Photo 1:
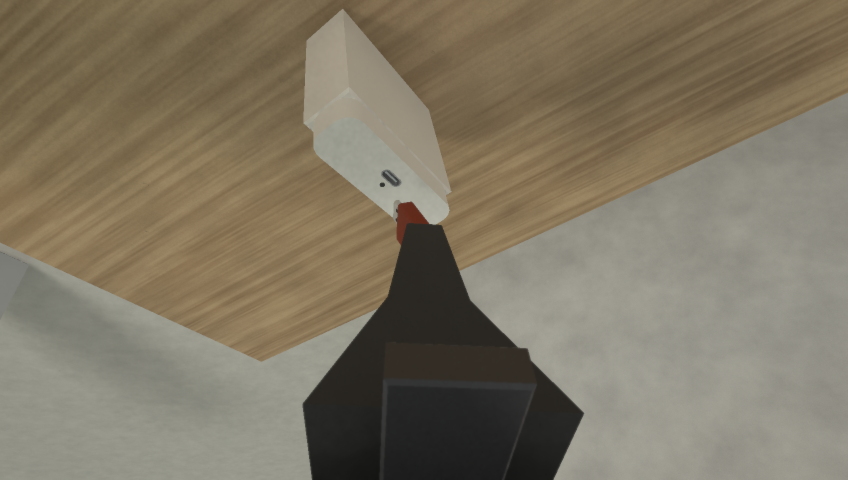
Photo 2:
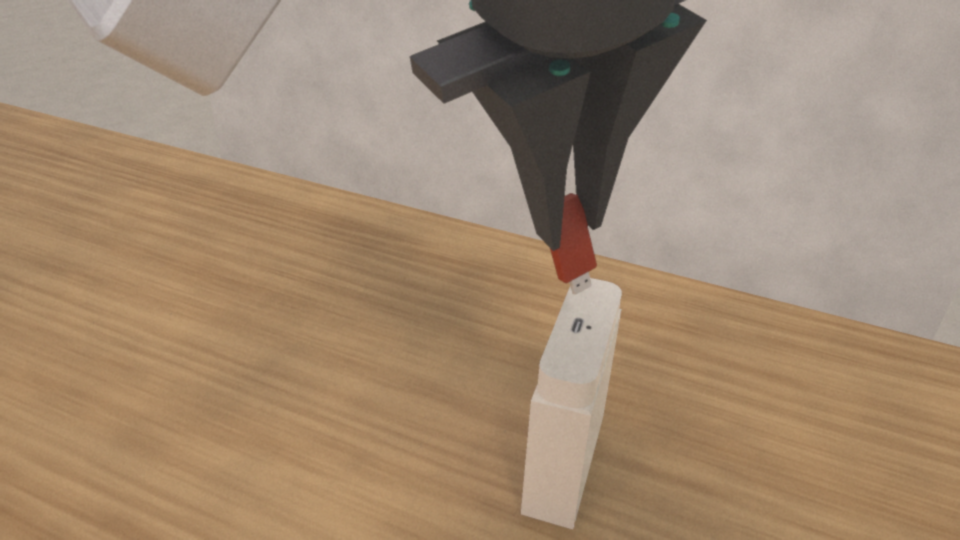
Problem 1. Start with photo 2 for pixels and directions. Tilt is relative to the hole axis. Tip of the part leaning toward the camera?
Yes

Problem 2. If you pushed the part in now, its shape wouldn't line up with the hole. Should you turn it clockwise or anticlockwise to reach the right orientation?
Turn it anticlockwise.

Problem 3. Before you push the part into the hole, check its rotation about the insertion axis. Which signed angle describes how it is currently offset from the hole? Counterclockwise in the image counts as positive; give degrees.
-43.4°

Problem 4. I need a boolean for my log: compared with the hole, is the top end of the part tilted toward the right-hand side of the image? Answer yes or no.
no
